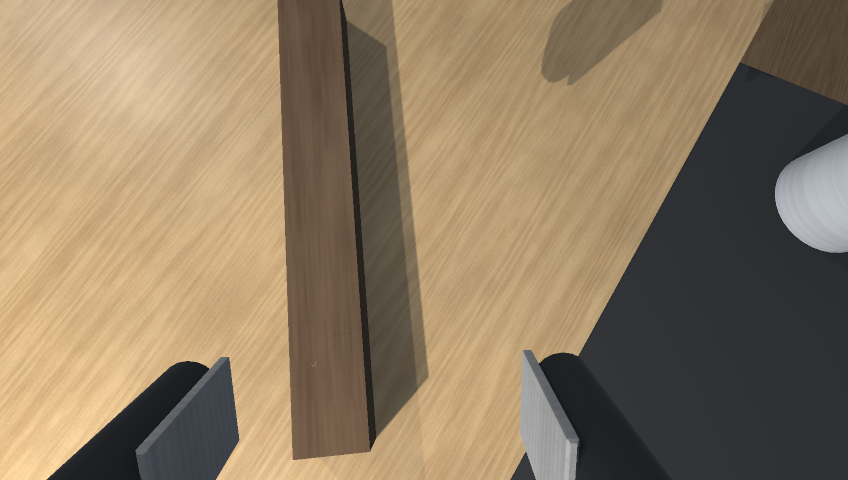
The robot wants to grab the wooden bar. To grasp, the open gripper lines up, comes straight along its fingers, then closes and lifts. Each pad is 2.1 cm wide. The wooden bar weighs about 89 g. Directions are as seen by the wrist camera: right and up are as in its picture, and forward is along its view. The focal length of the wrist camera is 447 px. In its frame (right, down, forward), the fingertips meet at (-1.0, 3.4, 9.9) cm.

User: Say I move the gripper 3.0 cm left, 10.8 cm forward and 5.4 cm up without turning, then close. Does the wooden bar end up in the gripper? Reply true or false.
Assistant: true
